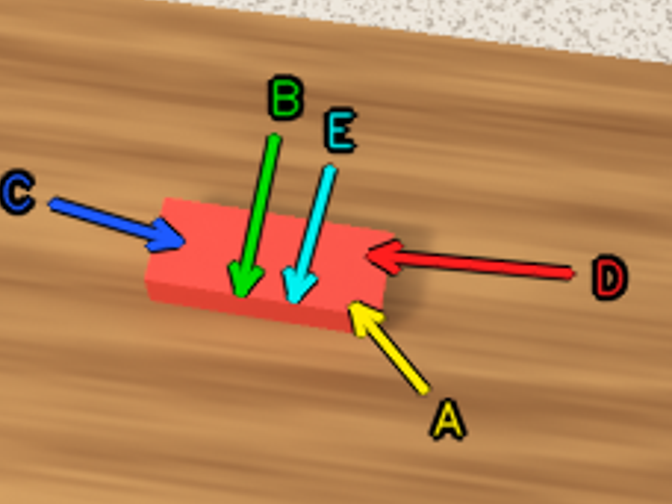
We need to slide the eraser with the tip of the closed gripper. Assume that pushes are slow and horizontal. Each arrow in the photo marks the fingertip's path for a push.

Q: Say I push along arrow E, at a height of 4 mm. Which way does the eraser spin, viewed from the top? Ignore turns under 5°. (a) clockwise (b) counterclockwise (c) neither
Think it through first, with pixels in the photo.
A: The push goes from [330, 169] to [293, 297].
In the photo, it goes mostly down.
The center of mass is at [270, 267].
The push's line passes right of the center of mass.
Pushing down, right of the center of mass, turns it clockwise.
Answer: a
